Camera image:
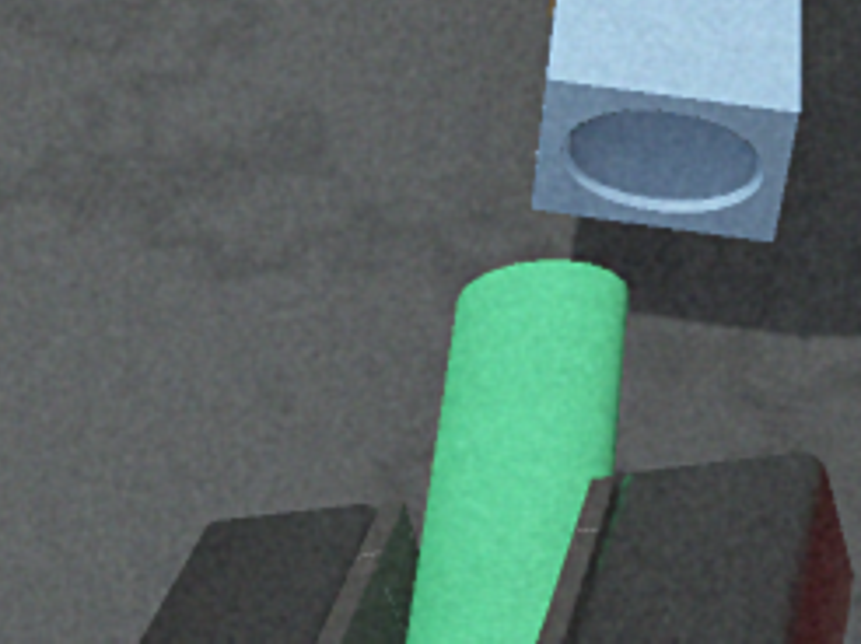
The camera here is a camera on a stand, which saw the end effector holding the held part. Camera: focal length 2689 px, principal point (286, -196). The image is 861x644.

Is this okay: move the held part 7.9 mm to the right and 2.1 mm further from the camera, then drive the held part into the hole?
No. Turn the held part 22.7 deg clockwise, as seen from its rear end. Then make that move, and guide it straight in.

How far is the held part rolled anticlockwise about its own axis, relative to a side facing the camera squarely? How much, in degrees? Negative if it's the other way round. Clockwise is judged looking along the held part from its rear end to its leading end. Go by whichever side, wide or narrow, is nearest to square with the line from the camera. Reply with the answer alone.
+22.1

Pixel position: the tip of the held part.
(543, 291)

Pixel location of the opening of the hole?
(661, 161)

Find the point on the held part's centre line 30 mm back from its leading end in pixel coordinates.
(503, 633)

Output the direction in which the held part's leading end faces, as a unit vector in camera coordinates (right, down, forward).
[0.16, -0.57, 0.80]

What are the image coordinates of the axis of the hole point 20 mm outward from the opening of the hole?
(648, 357)

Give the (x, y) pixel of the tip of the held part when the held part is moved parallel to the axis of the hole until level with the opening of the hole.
(561, 131)

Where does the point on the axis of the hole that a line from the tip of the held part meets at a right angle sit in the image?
(650, 324)

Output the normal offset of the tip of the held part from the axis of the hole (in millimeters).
8.1 mm
